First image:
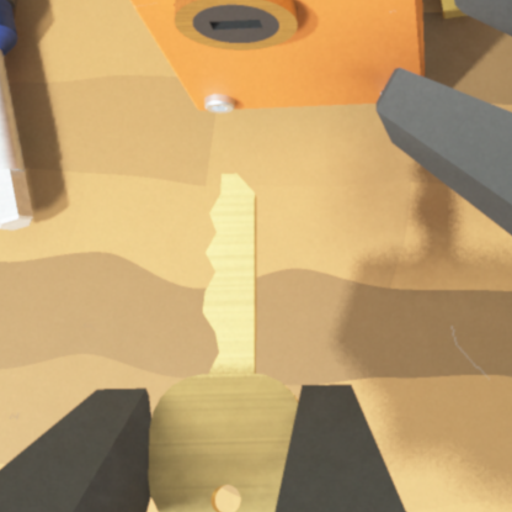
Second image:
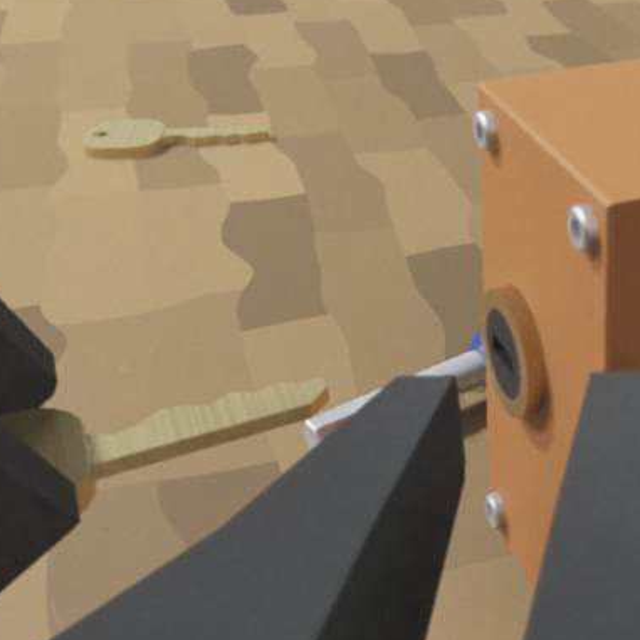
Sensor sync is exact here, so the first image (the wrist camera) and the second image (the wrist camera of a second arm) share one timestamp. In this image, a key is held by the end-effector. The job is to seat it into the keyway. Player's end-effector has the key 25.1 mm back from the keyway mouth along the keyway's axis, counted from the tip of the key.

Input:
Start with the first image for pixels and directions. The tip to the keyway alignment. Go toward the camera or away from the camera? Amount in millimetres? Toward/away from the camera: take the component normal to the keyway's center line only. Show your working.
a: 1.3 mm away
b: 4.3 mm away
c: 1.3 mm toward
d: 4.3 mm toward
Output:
The first image: tip at [230, 176], keyway at [236, 24]
The second image: tip at [326, 388], keyway at [502, 353]
Let g be the gap along the axis, d the offset away from the first image's camera, and s the offset to the right in the first image
s ≈ -0.3 mm
In the first image it looks 22.0 mm out along the axis: 0.9 g + 0.44 d = 22.0
In the second image it looks -1.1 mm across the axis (down is positive): 0.69 d + 0.72 s = -1.1
Solving: g = 25.1 mm, d = -1.3 mm
=> a

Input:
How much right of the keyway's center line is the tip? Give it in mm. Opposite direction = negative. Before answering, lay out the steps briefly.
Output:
Tip at [230, 176], keyway at [236, 24]
Gap along the axis ≈ 25.1 mm
Pushed straight in, it lands at [234, 21]
Its miss has a component of 2.1 px left
Scale that way ≈ 6.53 px/mm
Offset = 2.1 / 6.53 = 0.3 mm
=> -0.3

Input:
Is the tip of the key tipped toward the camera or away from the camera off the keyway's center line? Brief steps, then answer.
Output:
Tip at [230, 176]
30 mm back along its center line: [228, 381]
If it were straight, that would be at [225, 381]
The difference has a component of 1.0 px away from the camera
At about 0.92 px/mm, that's 1.0 / 0.92 = 1.1 mm
Its rear end leans asin(1.1 / 30) = 2° that way, so its tip points toward the camera
=> toward
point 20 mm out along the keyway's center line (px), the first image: [233, 146]
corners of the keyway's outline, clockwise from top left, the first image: [209, 21], [259, 19], [262, 27], [213, 29]
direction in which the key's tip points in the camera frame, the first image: [-0.03, -0.97, 0.25]
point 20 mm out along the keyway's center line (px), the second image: [364, 387]
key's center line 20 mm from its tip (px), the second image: [168, 432]
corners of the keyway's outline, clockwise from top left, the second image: [493, 332], [512, 358], [513, 376], [493, 348]
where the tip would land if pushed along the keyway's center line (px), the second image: [502, 346]

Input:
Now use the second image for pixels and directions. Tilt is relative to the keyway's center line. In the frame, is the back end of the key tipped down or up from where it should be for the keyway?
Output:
down

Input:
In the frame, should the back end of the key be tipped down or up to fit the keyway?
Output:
up
